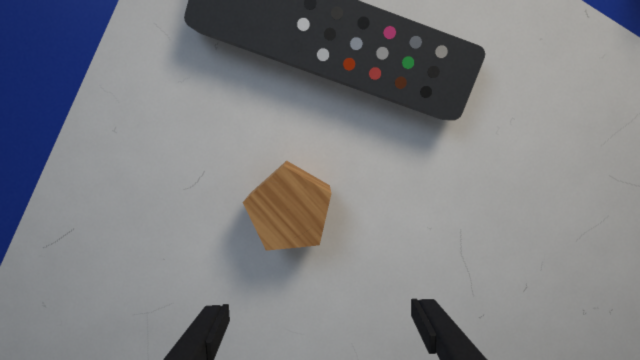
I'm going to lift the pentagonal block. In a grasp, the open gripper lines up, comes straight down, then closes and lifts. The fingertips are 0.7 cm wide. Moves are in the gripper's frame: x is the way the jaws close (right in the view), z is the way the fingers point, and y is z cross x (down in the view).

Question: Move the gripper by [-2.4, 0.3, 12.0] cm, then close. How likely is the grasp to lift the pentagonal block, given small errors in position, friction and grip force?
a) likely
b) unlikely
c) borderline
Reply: a

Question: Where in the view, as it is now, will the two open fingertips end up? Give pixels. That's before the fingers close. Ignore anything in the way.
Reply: [232, 224] and [329, 221]

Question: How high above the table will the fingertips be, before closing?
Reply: 0.7 cm

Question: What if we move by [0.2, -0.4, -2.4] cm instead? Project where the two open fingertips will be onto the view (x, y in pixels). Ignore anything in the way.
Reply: [216, 341] and [437, 335]

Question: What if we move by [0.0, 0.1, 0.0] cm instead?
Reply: [229, 314] and [410, 309]
